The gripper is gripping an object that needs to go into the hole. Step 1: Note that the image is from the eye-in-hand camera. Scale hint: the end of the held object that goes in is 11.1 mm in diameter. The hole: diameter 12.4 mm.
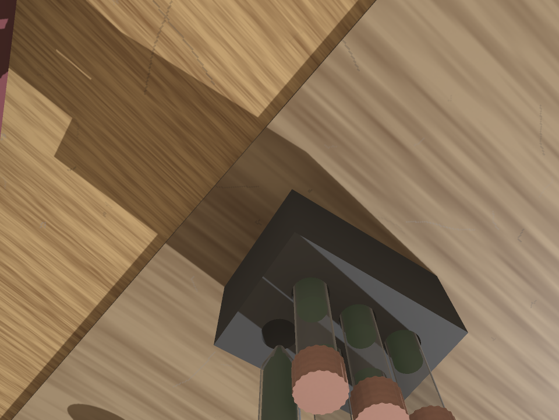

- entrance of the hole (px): (279, 334)
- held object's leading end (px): (279, 348)
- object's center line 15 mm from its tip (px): (279, 383)
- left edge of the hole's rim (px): (260, 334)
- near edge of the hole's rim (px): (279, 318)
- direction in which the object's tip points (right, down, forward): [0.00, -0.39, 0.92]
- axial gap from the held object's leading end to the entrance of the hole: 12.1 mm
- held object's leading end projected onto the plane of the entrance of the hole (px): (279, 325)
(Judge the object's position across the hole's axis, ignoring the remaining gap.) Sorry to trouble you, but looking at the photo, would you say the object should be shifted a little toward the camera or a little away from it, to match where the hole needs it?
away
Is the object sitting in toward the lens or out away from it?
in
